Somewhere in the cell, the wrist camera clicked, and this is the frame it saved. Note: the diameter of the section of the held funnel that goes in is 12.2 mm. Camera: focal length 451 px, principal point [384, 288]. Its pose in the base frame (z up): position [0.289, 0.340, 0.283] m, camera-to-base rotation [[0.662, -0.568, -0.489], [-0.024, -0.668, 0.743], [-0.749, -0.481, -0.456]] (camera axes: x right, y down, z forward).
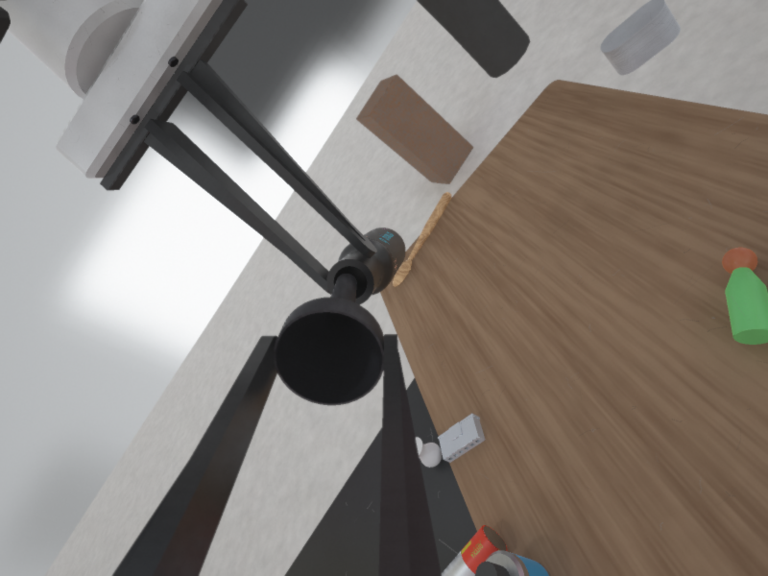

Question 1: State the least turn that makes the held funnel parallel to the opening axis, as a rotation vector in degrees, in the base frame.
[-12, -2, 2]
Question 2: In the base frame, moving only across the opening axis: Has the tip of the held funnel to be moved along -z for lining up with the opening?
yes
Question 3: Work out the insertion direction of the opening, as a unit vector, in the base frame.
[-0.24, 0.87, -0.44]
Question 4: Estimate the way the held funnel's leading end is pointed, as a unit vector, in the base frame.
[-0.22, 0.94, -0.24]
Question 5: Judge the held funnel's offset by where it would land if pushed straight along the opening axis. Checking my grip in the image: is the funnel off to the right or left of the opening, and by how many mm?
Left, 1.4 mm
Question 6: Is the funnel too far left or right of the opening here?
left
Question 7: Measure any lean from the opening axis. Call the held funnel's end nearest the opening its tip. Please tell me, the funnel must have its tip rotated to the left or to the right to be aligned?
To the right.
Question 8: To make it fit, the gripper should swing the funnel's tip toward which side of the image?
Right
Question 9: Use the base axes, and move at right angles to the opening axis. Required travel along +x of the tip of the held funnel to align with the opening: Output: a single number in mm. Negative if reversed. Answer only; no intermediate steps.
0.8
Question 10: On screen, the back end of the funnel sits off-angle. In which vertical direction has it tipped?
Down
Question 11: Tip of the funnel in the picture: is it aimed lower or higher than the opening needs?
higher
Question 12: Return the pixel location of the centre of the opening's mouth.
[350, 282]
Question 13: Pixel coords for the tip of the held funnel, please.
[346, 282]
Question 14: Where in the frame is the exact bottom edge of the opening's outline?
[350, 299]
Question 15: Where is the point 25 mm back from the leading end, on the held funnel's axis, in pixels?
[341, 305]
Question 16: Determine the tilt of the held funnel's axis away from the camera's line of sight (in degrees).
23
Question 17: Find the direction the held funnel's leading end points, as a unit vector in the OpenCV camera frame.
[0.01, -0.39, 0.92]
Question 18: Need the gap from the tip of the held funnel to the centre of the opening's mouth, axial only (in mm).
1.7
